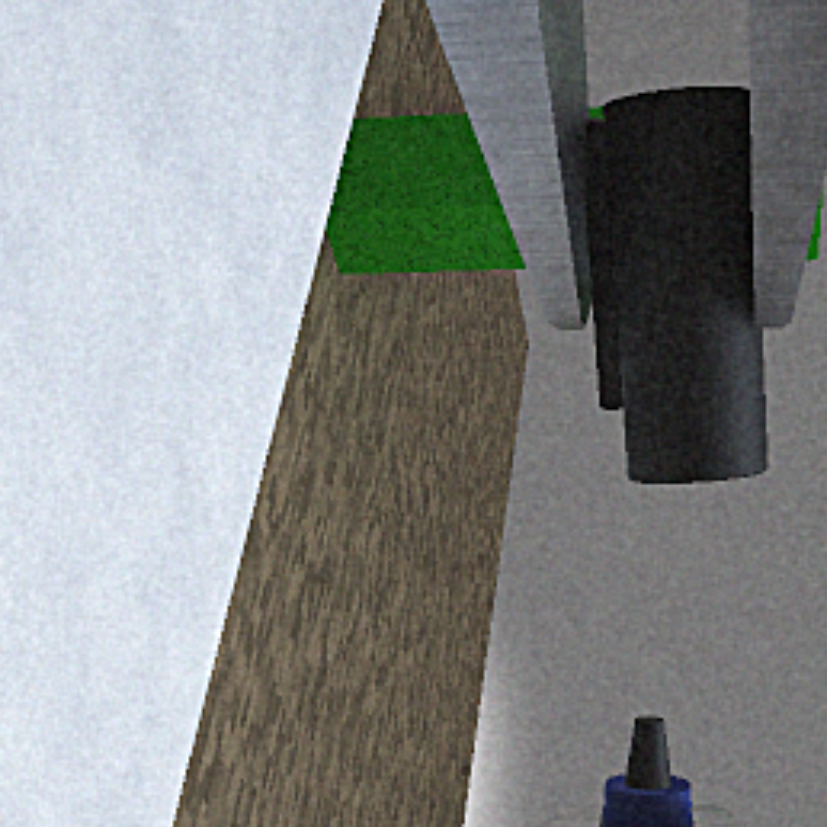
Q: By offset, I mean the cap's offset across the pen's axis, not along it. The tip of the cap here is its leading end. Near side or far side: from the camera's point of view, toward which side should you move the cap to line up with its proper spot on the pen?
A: Far side
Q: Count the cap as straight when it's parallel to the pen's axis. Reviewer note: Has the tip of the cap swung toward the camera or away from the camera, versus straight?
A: The tip has swung 4° away from the camera.
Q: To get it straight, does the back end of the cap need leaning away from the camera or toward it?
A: Away from the camera
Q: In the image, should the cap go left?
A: Yes
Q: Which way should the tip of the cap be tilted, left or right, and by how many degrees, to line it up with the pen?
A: Left, 5 degrees
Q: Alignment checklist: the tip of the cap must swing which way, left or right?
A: left
